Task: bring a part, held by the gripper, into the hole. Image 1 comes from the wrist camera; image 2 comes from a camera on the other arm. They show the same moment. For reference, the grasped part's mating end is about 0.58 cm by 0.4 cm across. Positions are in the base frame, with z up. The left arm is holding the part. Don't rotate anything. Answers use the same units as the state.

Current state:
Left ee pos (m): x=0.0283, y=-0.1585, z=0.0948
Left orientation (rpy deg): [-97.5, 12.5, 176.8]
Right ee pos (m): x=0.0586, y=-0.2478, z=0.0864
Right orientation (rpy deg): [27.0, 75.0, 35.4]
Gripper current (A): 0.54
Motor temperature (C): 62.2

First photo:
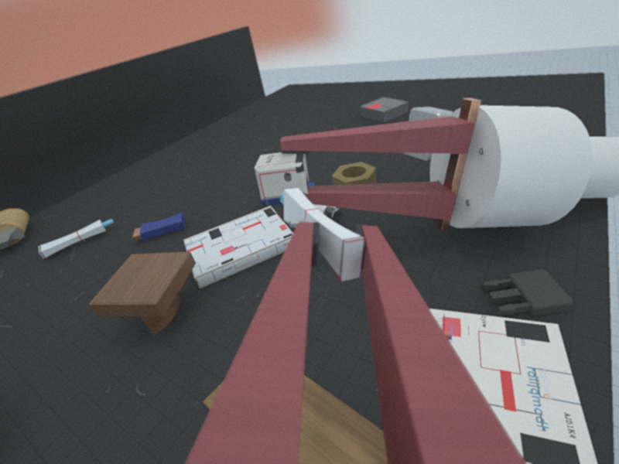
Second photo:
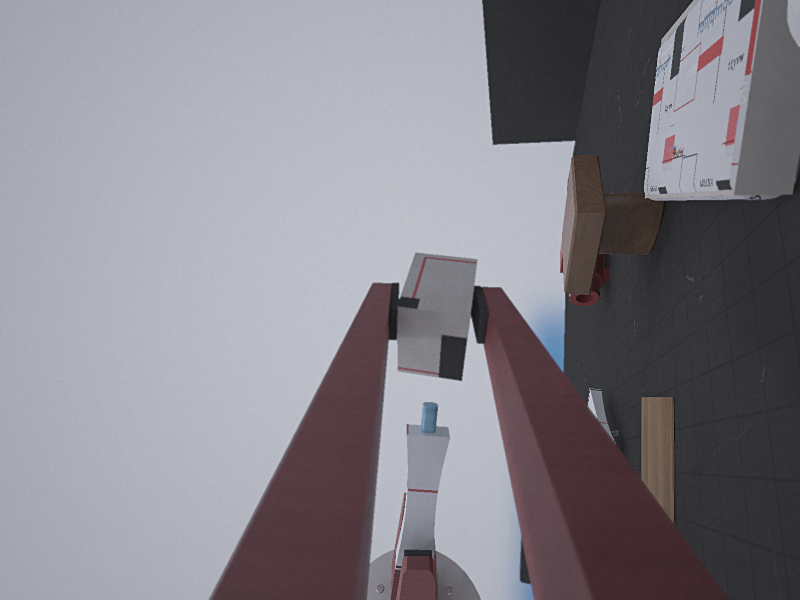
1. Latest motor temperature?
62.2 C
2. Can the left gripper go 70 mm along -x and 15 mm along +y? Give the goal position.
x=-0.0417, y=-0.1435, z=0.0948
